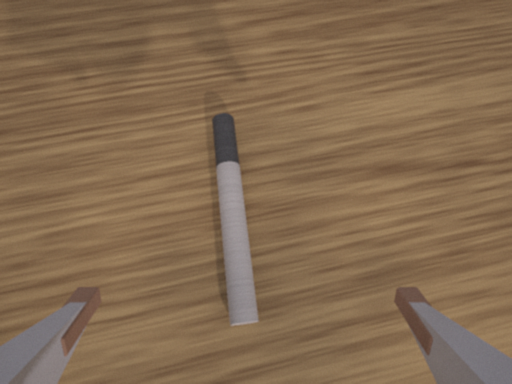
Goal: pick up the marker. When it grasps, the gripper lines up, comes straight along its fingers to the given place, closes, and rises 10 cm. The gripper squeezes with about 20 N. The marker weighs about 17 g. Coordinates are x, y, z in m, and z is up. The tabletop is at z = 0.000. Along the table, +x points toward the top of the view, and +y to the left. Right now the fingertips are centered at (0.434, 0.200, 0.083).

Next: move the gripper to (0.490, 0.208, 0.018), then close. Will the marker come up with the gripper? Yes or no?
No

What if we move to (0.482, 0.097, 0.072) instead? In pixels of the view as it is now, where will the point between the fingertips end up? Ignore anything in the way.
(474, 190)

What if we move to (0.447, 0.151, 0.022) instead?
(337, 285)

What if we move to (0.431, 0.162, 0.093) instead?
(362, 302)

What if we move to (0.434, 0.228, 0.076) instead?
(174, 296)

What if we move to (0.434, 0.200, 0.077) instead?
(249, 296)

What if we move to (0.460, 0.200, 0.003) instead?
(248, 268)

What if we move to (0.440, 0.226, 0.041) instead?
(194, 295)
